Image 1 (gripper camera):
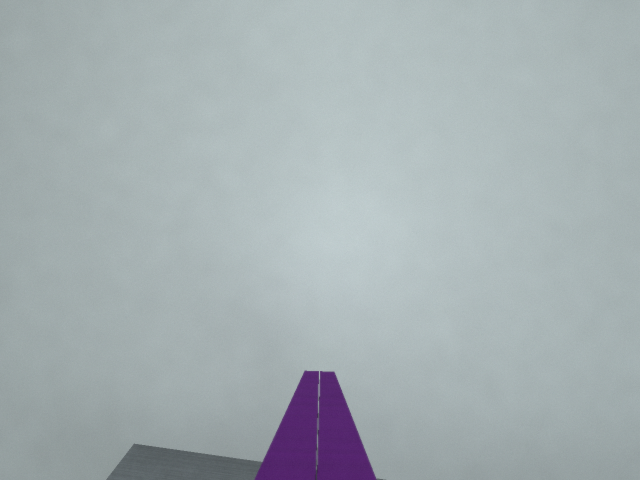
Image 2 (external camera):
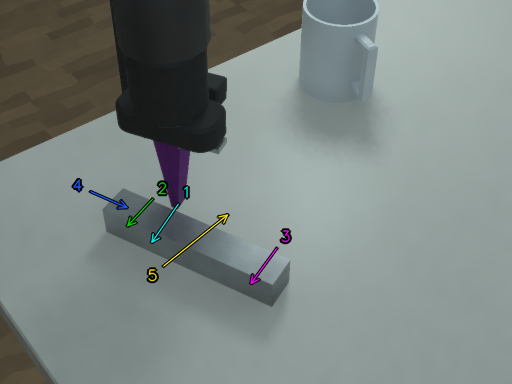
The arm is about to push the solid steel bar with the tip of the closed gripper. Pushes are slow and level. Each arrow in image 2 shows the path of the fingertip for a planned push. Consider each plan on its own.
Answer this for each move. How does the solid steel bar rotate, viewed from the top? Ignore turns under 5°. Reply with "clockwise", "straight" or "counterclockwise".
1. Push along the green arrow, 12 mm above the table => counterclockwise
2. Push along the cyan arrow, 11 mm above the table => counterclockwise
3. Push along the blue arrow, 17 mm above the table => straight
